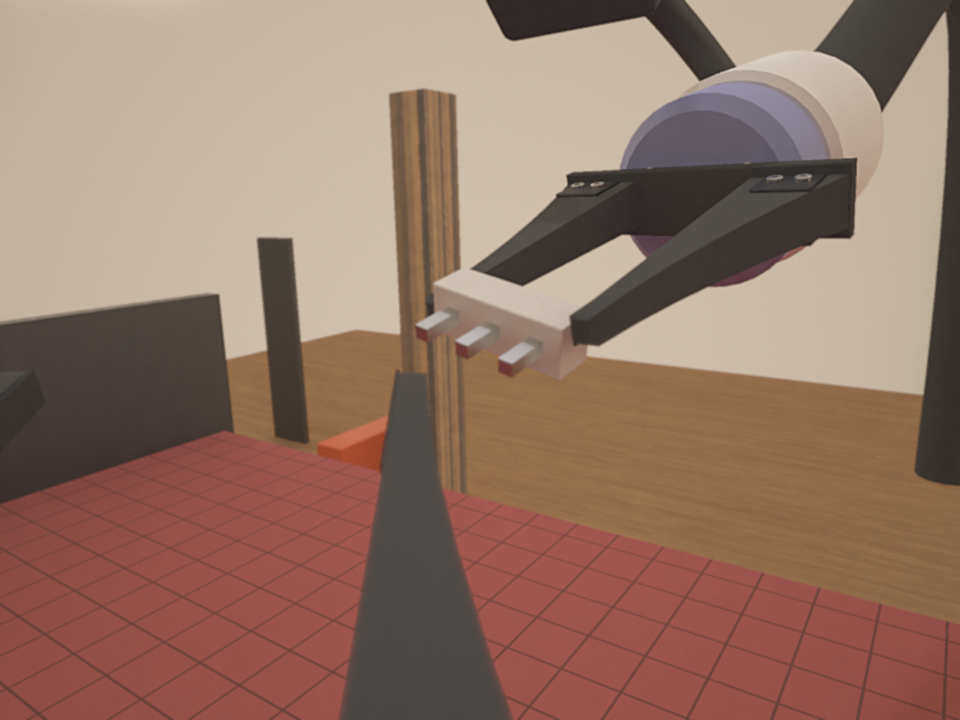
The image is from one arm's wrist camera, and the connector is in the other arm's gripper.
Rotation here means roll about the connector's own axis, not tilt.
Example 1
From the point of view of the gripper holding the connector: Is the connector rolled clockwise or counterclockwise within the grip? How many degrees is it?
Counterclockwise, 13°
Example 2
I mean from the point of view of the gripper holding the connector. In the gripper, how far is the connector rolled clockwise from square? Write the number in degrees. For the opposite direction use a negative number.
-13
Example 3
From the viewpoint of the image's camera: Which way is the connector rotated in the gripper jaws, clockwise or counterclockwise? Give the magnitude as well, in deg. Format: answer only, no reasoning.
Clockwise, 13°
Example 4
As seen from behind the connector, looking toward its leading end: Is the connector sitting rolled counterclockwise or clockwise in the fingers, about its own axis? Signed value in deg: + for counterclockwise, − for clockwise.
13
